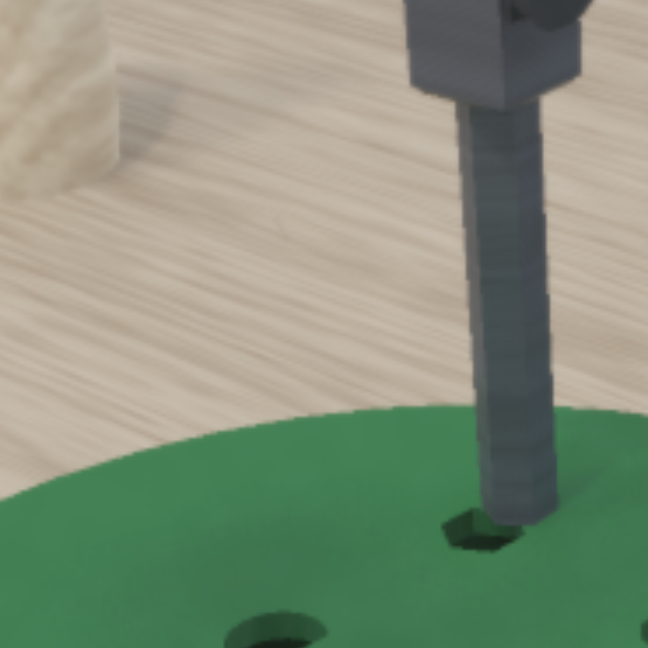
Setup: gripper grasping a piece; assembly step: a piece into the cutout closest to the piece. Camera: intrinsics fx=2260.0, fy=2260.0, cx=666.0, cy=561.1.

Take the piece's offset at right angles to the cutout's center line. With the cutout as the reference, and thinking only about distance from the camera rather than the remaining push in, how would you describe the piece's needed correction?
Closer to the camera

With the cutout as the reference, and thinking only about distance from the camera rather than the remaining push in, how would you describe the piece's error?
Further from the camera than the target

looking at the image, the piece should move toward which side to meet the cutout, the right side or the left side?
the left side

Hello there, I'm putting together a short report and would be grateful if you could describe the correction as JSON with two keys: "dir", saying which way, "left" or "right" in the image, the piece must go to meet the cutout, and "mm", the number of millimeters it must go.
{"dir": "left", "mm": 5}

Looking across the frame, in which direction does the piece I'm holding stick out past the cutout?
To the right.
